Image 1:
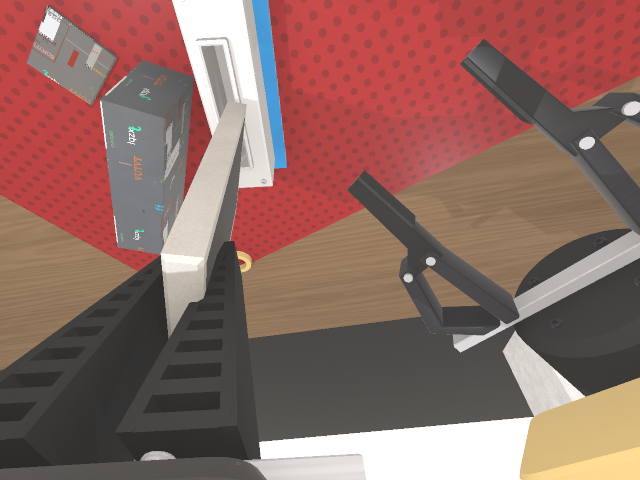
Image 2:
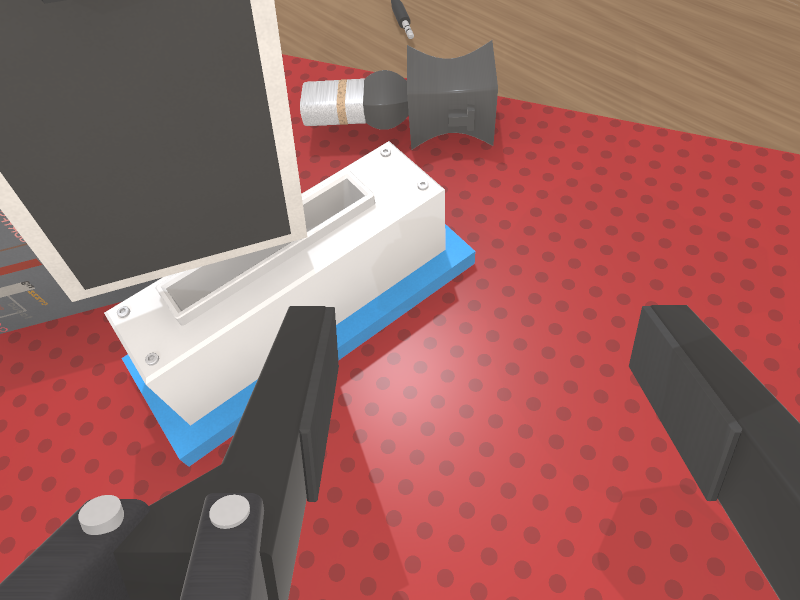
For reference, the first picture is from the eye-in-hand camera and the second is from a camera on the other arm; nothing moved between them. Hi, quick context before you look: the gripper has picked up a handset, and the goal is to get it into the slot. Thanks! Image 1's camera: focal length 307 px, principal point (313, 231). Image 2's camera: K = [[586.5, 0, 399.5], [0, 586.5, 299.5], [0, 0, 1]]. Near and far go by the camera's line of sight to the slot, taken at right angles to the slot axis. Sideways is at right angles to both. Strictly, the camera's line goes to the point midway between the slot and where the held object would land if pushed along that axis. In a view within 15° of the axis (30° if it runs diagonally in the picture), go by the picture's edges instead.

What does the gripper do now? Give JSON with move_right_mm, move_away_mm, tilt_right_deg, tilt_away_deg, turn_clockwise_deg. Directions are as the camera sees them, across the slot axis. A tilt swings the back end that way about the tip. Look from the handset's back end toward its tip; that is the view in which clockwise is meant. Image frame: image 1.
{"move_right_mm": -9.8, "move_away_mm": -22.0, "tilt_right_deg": 0, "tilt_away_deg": 7, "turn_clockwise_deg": -16}
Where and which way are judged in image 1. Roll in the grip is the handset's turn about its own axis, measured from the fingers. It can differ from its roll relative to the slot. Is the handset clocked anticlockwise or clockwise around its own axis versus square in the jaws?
Clockwise
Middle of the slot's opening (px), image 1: (228, 115)
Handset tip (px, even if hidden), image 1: (233, 160)
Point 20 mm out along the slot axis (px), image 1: (222, 132)
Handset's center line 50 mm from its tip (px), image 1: (221, 205)
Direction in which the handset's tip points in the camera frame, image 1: [-0.08, -0.63, 0.77]
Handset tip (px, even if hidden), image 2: (193, 258)
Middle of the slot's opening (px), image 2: (268, 238)
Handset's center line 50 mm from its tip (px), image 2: (140, 131)
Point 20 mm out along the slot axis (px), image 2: (251, 198)
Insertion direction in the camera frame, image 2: [0.07, 0.53, 0.85]
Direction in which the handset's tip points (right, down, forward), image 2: [-0.04, 0.55, 0.83]
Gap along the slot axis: 0.9 cm
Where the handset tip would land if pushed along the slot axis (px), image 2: (203, 275)
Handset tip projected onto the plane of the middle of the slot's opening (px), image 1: (235, 152)
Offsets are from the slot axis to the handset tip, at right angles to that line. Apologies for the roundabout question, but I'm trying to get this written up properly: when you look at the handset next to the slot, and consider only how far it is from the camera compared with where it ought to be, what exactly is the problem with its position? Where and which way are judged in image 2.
It's too close to the camera
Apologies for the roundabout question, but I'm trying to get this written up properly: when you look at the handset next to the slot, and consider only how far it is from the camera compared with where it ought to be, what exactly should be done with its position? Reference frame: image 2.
Move it farther from the camera
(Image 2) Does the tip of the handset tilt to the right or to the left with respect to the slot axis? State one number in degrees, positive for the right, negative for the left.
-6.5
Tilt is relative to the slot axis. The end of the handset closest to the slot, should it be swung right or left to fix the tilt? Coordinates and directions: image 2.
It should be swung right.
